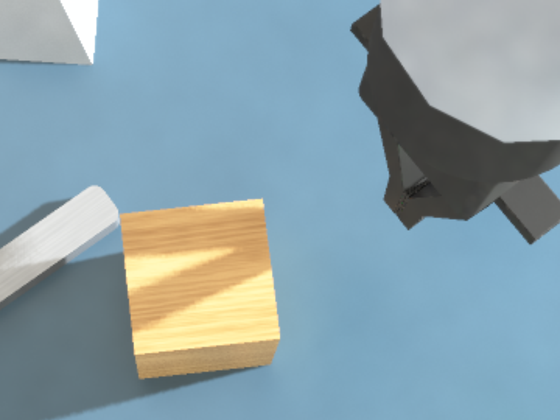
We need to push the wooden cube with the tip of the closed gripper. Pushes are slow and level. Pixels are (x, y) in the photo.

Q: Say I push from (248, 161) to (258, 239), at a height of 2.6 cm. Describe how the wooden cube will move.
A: It slides, and turns clockwise by about 25° (seen from above).
